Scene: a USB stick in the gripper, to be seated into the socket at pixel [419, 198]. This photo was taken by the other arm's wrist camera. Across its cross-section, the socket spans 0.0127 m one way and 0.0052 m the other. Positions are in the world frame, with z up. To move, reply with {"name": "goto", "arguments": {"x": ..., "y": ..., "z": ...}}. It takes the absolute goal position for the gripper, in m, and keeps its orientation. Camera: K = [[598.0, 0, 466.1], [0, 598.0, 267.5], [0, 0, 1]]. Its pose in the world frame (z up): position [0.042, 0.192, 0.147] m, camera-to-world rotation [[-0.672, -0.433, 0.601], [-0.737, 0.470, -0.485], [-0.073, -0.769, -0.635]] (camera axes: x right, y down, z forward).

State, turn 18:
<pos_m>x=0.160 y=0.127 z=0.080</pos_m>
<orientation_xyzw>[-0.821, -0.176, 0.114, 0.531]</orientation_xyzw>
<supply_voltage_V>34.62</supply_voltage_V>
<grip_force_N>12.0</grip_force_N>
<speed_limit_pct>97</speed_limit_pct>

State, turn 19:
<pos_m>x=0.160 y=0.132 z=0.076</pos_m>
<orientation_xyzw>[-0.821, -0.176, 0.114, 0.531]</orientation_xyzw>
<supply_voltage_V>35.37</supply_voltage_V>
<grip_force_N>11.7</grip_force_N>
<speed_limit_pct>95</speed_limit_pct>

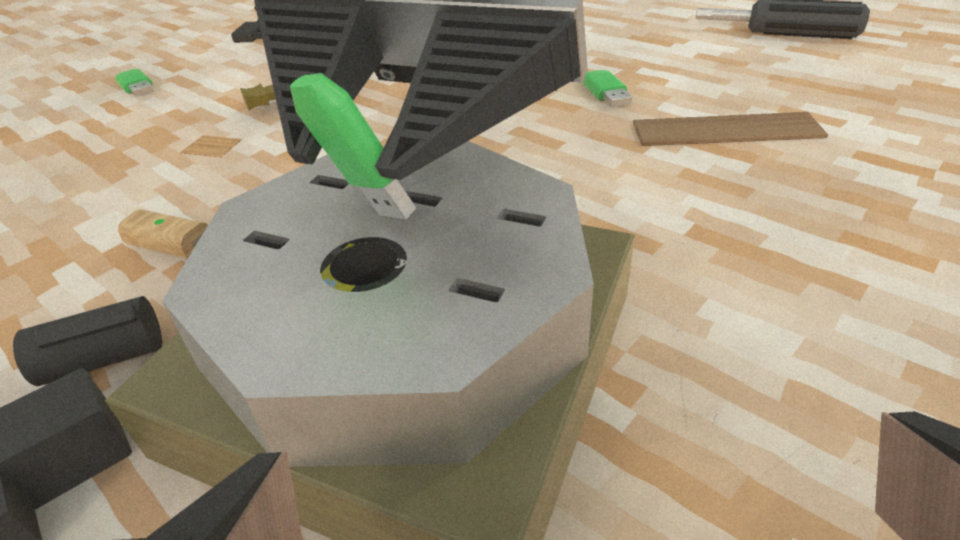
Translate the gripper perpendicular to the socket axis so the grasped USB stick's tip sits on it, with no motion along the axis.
{"name": "goto", "arguments": {"x": 0.166, "y": 0.120, "z": 0.076}}

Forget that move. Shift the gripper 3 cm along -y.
{"name": "goto", "arguments": {"x": 0.160, "y": 0.102, "z": 0.076}}

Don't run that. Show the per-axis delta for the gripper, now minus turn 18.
x=0.000 y=0.005 z=-0.004
